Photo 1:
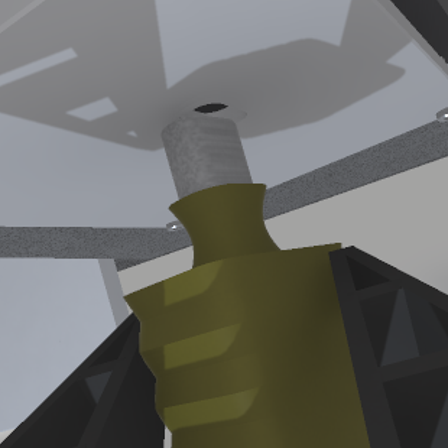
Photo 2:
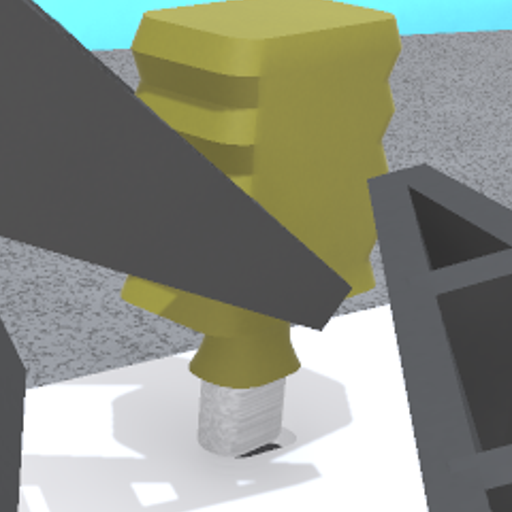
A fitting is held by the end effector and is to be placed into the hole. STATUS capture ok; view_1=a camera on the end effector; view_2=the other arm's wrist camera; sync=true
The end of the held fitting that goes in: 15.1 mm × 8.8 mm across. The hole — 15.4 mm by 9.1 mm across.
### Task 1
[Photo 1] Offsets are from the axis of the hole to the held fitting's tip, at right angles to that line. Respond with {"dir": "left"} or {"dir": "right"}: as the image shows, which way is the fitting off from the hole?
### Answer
{"dir": "left"}
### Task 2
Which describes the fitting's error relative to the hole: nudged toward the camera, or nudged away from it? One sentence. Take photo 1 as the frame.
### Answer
It's nudged toward the camera.
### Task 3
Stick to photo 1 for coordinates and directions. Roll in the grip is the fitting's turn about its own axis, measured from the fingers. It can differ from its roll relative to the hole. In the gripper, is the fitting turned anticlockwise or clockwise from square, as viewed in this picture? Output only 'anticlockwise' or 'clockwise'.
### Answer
anticlockwise
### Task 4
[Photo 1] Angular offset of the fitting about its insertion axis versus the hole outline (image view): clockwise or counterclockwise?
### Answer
counterclockwise
